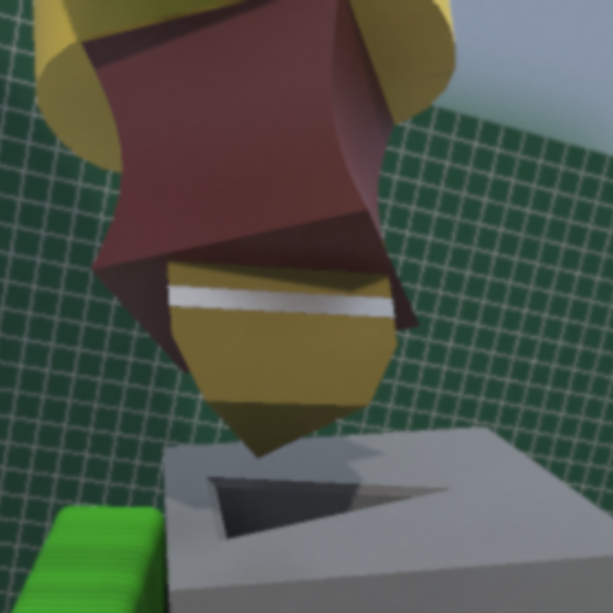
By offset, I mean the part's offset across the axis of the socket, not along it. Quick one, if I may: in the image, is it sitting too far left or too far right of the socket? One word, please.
left
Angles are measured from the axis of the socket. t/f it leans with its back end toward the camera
false
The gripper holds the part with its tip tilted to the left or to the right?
The tip is tilted to the right.
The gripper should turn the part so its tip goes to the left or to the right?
So the tip goes to the left.
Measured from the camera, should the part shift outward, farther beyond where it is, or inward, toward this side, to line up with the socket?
Outward
